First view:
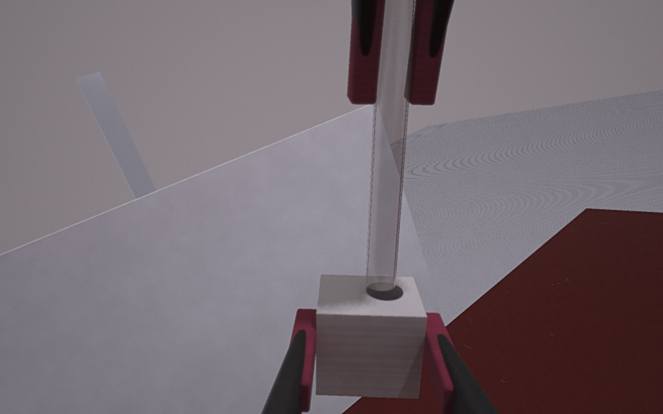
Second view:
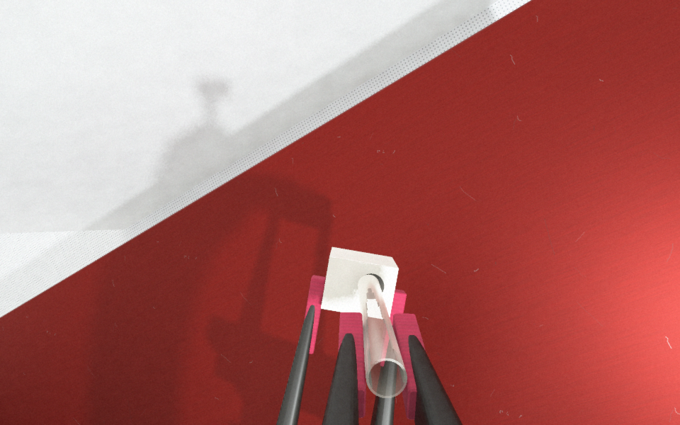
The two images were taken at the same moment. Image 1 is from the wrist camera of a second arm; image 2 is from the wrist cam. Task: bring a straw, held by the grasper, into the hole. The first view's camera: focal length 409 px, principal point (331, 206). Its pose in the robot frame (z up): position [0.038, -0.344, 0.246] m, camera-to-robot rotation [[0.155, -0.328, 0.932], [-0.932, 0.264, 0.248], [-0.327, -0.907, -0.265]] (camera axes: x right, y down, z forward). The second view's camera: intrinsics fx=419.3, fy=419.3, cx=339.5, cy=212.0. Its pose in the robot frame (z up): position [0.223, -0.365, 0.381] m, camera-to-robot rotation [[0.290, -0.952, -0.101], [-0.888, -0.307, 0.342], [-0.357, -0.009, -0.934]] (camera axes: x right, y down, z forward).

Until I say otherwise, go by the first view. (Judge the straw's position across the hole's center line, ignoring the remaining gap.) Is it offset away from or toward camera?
Away
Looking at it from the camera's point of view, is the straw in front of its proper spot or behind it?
behind
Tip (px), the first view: (380, 283)
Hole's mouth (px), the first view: (384, 291)
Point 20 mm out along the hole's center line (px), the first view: (387, 239)
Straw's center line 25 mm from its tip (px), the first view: (384, 218)
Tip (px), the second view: (368, 285)
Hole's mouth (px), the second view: (371, 286)
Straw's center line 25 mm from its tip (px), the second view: (371, 298)
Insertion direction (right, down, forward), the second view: [0.02, -0.07, 1.00]
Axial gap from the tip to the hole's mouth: 2.5 mm
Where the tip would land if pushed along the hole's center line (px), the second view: (368, 284)
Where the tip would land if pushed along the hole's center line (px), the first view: (379, 289)
